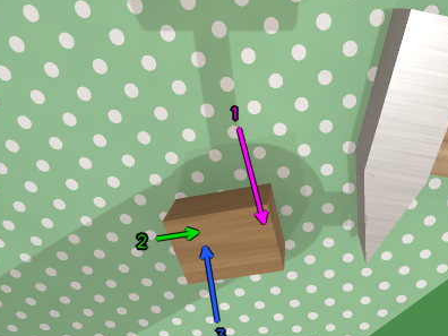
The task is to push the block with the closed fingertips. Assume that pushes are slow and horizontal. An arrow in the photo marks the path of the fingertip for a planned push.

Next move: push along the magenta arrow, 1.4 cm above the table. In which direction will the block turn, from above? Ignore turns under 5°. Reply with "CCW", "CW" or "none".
CW
